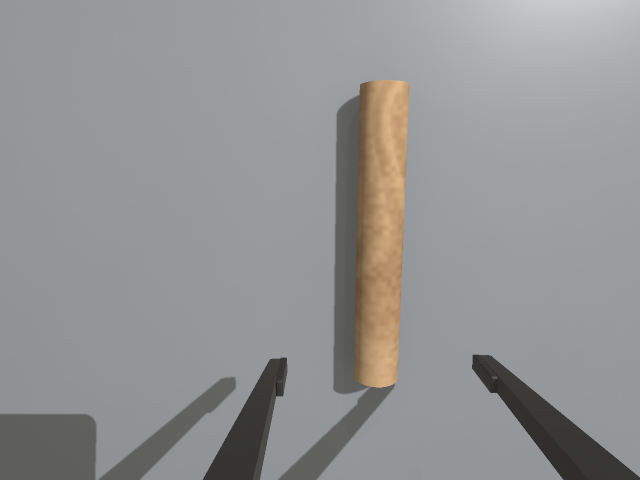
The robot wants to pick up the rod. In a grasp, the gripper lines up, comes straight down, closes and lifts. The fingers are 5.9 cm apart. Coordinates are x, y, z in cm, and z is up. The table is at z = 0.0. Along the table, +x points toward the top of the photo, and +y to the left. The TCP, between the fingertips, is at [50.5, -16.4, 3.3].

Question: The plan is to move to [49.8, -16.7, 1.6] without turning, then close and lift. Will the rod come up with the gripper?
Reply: No

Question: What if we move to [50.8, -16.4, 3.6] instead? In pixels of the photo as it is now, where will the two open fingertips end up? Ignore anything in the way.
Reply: [286, 358] and [475, 355]

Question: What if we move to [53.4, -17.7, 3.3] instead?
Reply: [327, 277] and [519, 273]
